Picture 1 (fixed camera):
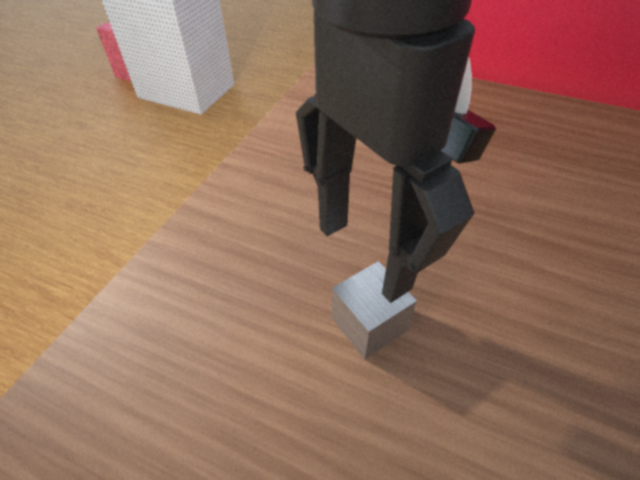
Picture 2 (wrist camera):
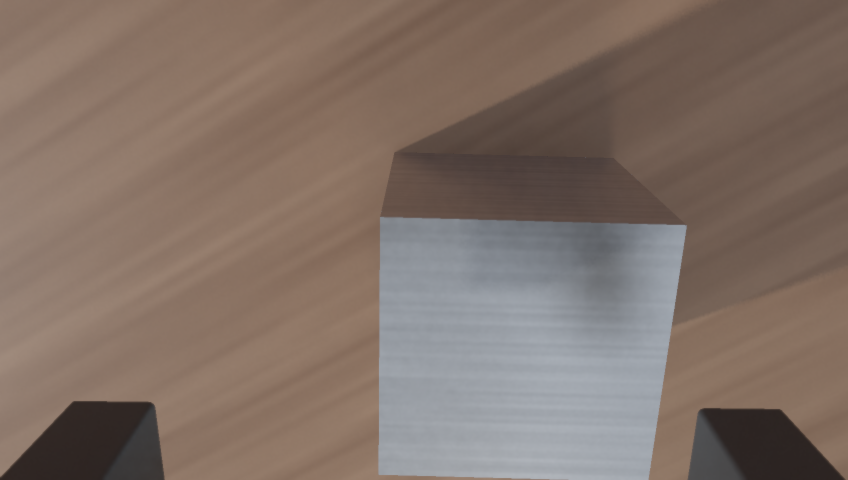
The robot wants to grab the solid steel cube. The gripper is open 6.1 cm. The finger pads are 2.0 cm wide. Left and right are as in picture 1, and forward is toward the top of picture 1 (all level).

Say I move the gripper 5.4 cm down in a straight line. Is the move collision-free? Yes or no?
No
